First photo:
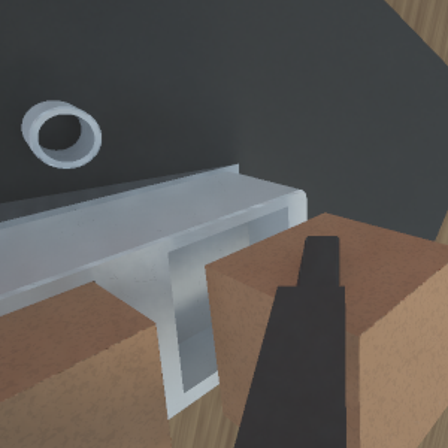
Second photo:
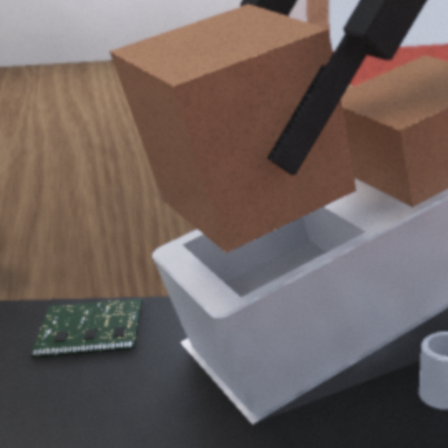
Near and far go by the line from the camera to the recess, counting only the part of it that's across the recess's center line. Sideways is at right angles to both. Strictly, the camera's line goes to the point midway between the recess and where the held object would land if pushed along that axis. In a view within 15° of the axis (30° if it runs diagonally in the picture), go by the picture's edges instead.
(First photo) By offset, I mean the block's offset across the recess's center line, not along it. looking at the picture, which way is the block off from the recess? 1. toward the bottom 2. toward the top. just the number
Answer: 2
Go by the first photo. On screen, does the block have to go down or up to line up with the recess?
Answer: Down
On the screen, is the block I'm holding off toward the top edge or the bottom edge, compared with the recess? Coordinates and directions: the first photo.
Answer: top
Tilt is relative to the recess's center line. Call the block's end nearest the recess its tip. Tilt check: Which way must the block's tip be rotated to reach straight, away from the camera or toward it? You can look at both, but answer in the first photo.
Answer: The tip must be rotated 2° toward the camera.
